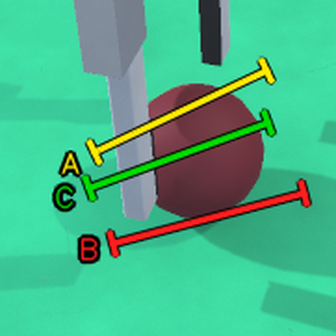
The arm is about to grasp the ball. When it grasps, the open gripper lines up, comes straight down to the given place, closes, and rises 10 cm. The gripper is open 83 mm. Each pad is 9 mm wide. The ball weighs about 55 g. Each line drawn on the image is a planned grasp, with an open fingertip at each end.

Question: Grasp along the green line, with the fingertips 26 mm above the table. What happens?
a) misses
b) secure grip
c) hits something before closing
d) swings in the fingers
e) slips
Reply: b
